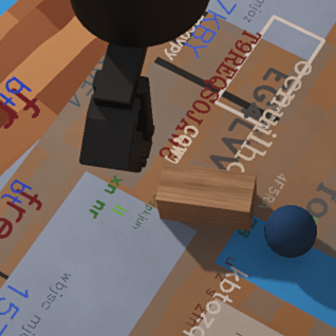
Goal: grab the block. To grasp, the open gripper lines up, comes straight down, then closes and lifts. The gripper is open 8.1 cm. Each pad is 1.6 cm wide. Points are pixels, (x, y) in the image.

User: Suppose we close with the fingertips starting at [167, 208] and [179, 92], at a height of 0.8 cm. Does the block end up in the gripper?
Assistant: No
